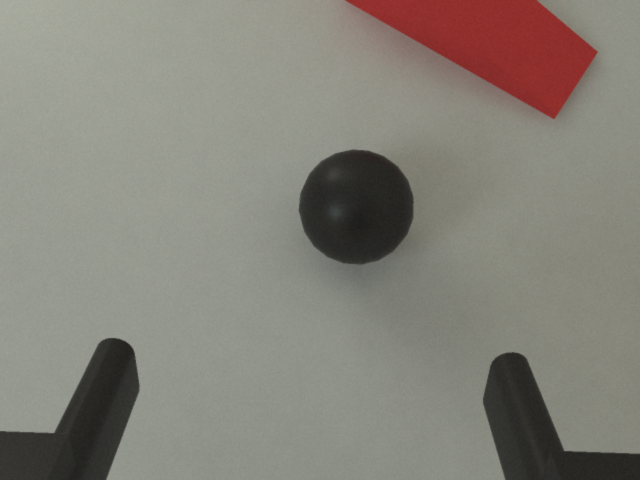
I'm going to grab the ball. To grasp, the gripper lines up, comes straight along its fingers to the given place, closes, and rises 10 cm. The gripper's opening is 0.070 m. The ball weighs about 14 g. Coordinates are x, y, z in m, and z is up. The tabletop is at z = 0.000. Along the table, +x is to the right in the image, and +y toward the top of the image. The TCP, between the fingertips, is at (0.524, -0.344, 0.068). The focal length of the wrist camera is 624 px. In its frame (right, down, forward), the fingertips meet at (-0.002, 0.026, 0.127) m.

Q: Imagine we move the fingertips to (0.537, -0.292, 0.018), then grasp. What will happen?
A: It's held firmly, and lifts cleanly.

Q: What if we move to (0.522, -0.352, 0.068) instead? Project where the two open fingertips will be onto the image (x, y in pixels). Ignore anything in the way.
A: (126, 404) and (478, 416)

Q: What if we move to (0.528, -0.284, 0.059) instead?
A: (191, 127) and (471, 138)

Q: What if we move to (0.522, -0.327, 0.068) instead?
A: (138, 281) and (468, 293)

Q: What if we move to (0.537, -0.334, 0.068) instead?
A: (205, 318) and (541, 330)
